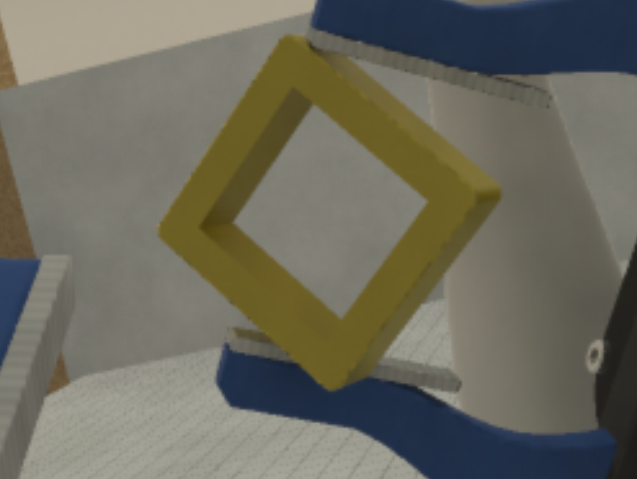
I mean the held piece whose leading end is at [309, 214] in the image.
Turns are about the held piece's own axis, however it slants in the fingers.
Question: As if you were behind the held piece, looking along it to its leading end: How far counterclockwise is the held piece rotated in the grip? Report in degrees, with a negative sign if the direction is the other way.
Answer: 20

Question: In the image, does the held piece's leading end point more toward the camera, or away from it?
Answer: Toward

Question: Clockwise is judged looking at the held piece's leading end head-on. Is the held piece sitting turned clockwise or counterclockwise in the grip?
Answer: Clockwise
